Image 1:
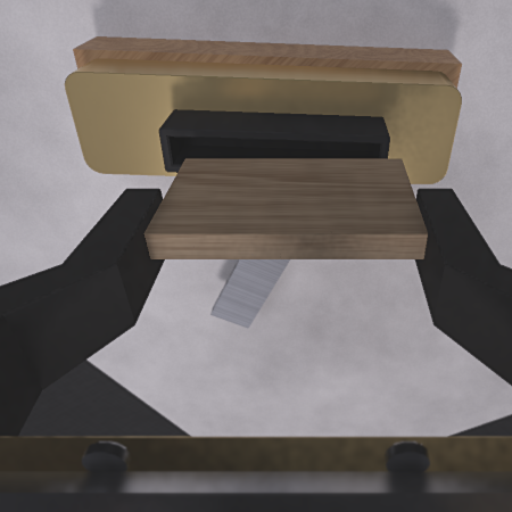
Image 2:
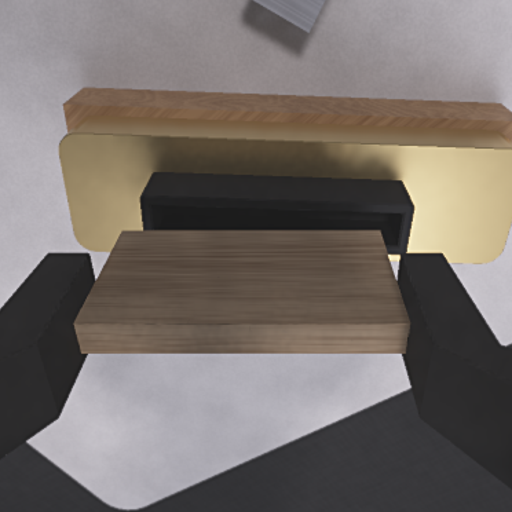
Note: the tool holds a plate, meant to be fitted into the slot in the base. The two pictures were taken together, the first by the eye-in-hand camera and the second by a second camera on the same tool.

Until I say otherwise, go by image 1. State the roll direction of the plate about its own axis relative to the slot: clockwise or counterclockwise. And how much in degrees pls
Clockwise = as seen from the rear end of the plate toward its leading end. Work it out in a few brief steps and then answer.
Across its leading end, its midline runs from x=187, y=169 to x=400, y=169
Matched to the slot, that would run from x=187, y=166 to x=400, y=173
So it's rolled about 2° counterclockwise
Answer: 2 degrees counterclockwise
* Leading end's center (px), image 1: x=294, y=169
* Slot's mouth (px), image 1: x=275, y=154
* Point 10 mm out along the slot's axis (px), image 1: x=272, y=169
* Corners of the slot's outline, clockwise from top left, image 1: x=168, y=137, x=380, y=144, x=377, y=171, x=172, y=165
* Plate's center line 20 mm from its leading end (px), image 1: x=290, y=205
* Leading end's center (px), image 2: x=251, y=243
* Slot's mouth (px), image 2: x=277, y=226
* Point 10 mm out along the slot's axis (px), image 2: x=276, y=245
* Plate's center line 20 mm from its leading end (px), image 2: x=247, y=287
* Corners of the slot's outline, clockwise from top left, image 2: x=151, y=206, x=403, y=214, x=397, y=246, x=154, y=238
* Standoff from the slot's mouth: 9.4 mm
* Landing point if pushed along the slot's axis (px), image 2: x=253, y=225
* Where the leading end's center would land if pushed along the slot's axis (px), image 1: x=295, y=155
